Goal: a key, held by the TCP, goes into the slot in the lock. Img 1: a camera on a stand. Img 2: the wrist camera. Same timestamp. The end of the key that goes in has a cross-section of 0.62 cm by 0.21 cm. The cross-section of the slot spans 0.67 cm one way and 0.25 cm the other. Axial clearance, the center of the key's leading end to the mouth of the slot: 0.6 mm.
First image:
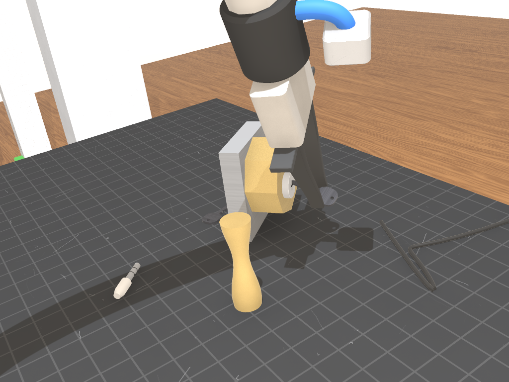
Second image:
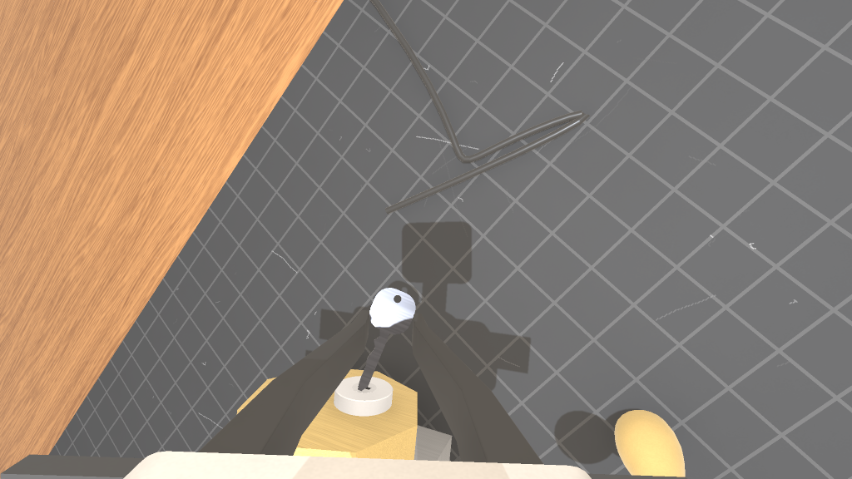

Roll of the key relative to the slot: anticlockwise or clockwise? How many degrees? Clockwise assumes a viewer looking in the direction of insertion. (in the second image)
Hard to tell from this view: somewhere between 20 deg anticlockwise and 56 deg anticlockwise. A closer look or another angle would help.

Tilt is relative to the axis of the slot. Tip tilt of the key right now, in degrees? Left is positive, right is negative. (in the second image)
+18°

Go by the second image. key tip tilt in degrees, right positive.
-18

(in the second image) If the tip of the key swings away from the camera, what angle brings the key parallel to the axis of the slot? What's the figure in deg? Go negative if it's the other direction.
11

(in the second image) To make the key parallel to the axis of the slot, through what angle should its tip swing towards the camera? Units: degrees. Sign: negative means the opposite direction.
-11

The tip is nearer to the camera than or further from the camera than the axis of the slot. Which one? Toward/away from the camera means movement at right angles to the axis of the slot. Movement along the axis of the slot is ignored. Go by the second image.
Nearer

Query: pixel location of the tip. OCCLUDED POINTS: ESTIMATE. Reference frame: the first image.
(292, 181)

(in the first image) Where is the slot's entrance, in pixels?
(292, 185)

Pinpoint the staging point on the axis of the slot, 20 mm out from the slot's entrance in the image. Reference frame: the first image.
(310, 185)

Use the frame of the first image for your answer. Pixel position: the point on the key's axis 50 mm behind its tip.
(333, 199)

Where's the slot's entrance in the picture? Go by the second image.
(364, 387)

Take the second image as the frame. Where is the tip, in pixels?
(359, 389)

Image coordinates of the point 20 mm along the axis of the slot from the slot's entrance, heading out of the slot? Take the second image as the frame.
(367, 348)

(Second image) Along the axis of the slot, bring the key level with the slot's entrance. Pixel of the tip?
(359, 391)

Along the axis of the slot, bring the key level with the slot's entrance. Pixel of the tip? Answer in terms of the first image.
(291, 181)

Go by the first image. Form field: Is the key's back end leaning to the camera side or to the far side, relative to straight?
The back end leans 2° to the camera side.

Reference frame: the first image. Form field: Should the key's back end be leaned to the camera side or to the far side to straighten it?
The back end should be leaned 2° to the far side.
